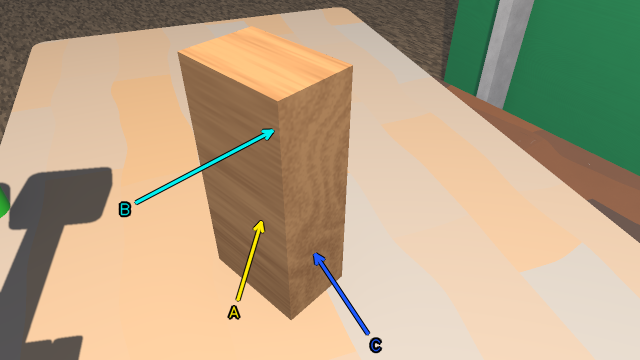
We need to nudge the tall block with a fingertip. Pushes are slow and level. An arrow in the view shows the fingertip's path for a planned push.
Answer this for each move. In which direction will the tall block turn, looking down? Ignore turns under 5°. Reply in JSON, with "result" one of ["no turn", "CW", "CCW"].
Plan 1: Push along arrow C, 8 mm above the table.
{"result": "CCW"}
